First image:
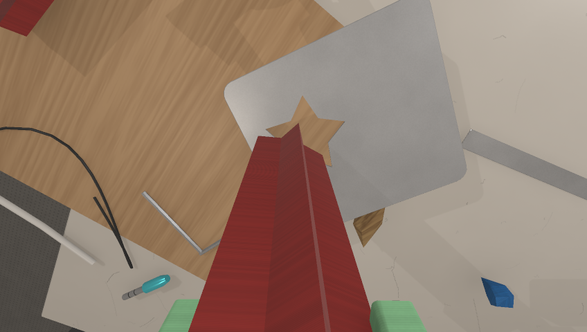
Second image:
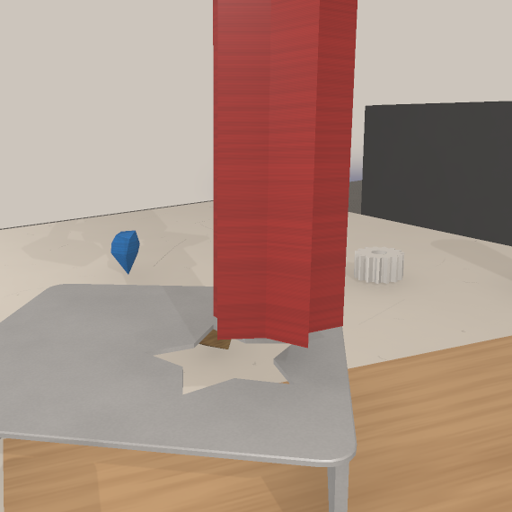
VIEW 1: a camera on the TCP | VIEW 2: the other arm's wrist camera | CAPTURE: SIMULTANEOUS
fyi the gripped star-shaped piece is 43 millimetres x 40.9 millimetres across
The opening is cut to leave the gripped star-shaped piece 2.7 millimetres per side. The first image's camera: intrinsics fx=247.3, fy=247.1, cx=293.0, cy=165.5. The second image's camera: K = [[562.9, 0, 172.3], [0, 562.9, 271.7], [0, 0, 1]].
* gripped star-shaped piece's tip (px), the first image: (287, 155)
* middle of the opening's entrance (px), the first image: (306, 138)
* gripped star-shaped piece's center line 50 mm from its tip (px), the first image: (287, 196)
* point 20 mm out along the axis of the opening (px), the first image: (307, 145)
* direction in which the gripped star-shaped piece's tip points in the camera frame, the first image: [-0.02, -0.43, 0.90]
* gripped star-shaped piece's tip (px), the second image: (272, 326)
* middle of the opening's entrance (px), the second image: (225, 356)
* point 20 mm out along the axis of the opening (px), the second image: (223, 298)
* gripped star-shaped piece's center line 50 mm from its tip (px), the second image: (275, 168)
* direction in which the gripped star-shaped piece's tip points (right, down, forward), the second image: [0.01, 0.98, 0.19]
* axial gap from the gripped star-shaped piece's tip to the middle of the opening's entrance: 9.7 mm
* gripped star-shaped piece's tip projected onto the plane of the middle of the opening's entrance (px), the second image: (272, 354)
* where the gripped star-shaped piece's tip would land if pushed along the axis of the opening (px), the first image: (288, 151)
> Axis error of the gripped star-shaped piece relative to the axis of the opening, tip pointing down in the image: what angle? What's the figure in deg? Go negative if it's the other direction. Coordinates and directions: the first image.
-5.9
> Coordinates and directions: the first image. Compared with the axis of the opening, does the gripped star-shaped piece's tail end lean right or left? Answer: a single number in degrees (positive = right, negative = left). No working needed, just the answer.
1.4
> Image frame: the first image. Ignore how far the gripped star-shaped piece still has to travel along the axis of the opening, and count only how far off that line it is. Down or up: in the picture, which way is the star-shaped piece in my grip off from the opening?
down
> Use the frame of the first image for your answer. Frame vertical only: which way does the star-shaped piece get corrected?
Toward the top
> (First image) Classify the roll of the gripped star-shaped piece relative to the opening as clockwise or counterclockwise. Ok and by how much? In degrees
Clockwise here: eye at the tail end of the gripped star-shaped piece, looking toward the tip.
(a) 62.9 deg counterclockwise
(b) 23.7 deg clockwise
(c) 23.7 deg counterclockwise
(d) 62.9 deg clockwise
b
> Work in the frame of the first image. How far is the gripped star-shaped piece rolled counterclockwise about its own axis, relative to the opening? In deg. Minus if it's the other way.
-23.7
